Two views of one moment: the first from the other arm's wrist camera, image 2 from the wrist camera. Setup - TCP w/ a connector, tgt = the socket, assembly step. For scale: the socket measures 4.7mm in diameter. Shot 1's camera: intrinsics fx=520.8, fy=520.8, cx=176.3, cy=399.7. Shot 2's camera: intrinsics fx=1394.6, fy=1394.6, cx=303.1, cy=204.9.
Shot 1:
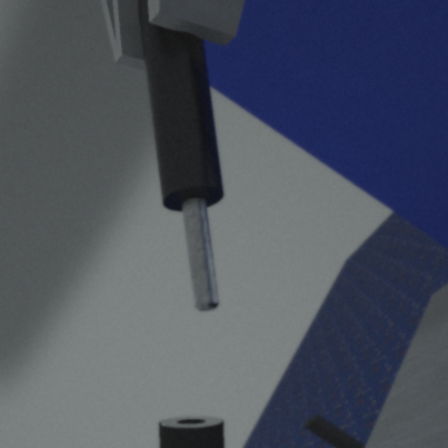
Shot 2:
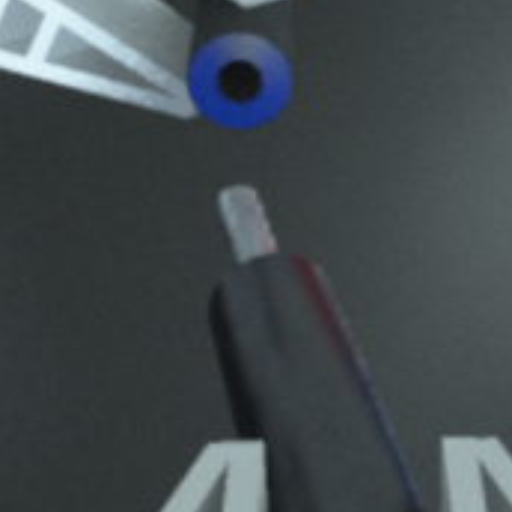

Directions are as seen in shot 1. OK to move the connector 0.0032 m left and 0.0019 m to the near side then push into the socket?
No. Tilt the connector's rear end 5.5° right and 8.6° to the near side, pivoting on its tip. Then make that move, and push it straight in.
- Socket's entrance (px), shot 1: (191, 421)
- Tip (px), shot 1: (207, 309)
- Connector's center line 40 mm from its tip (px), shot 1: (176, 65)
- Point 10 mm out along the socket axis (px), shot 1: (189, 360)
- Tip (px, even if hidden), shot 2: (237, 202)
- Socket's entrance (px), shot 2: (239, 81)
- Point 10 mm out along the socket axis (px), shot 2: (237, 125)
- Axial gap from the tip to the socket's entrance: 0.0180 m
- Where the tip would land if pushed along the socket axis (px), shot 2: (241, 115)
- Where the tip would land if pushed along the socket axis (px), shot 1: (210, 419)
